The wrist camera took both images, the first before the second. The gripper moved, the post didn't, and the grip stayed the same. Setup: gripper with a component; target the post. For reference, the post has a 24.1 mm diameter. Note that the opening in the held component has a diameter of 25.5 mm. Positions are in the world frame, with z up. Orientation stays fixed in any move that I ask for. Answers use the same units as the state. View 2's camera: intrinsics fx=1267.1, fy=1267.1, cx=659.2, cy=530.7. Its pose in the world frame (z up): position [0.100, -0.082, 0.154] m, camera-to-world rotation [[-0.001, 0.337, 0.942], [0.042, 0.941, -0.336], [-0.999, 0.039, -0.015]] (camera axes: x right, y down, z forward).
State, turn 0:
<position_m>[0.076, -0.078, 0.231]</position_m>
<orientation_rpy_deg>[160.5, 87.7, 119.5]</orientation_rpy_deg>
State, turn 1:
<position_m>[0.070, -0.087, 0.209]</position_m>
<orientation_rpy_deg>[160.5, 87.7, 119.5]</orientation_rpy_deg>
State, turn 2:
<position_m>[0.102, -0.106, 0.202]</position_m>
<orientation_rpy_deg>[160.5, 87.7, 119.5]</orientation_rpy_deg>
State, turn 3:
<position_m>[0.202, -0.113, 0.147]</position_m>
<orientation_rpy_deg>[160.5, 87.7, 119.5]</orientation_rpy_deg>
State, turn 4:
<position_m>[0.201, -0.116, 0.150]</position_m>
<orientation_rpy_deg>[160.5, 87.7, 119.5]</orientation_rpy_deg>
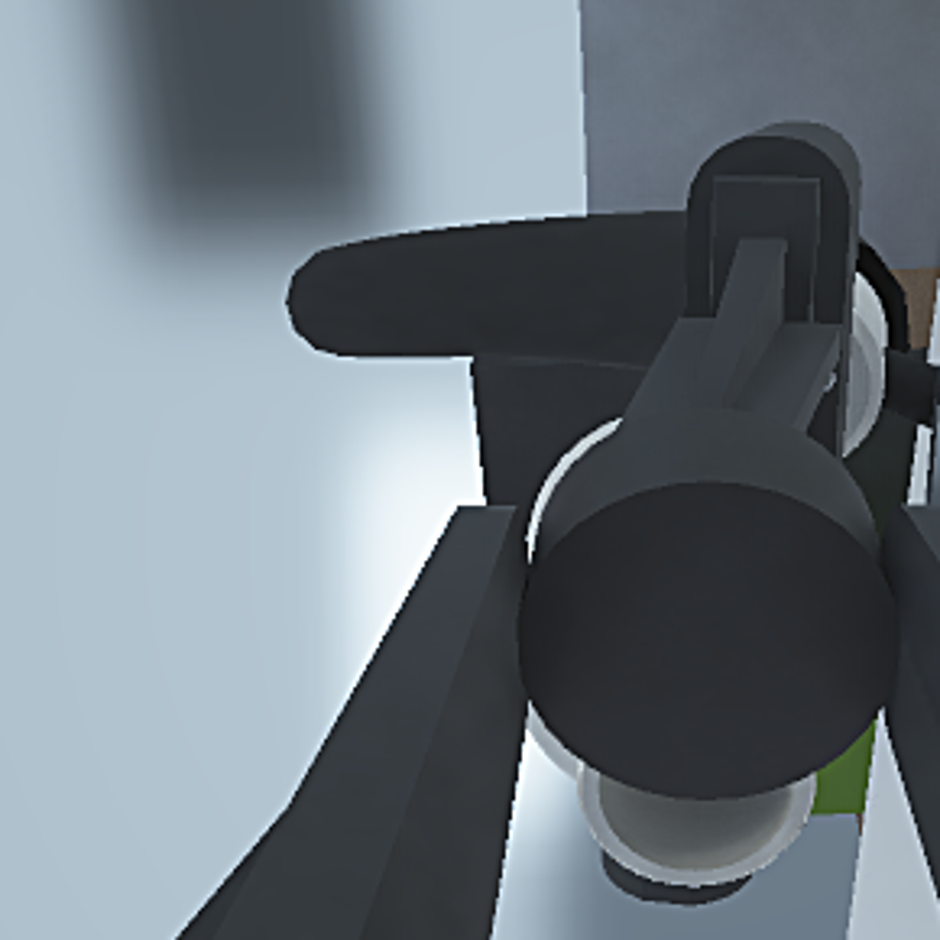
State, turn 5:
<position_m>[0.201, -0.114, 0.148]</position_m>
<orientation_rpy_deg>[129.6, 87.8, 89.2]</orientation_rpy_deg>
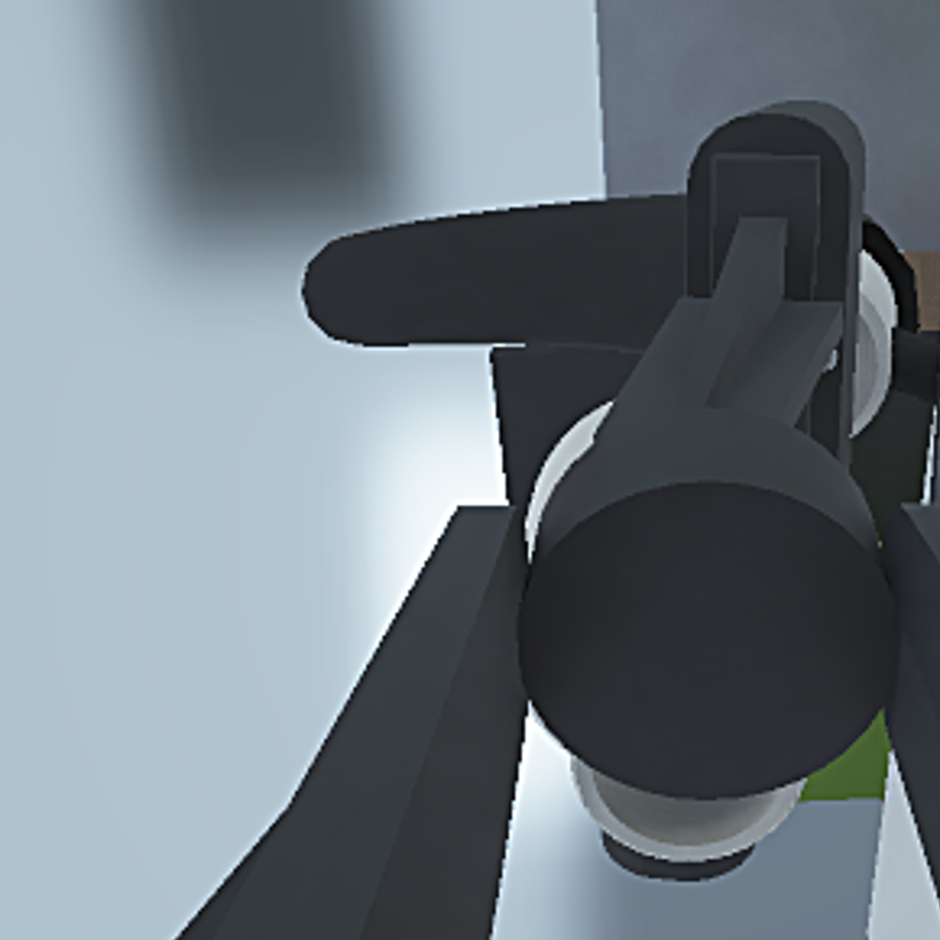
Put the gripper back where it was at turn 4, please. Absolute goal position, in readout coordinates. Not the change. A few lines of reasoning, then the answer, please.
Now at [0.201, -0.114, 0.148]
Move by [0.000, -0.002, 0.002]
x: 0.201 + 0.000 = 0.201
y: -0.114 - 0.002 = -0.116
z: 0.148 + 0.002 = 0.150
Final answer: [0.201, -0.116, 0.150]
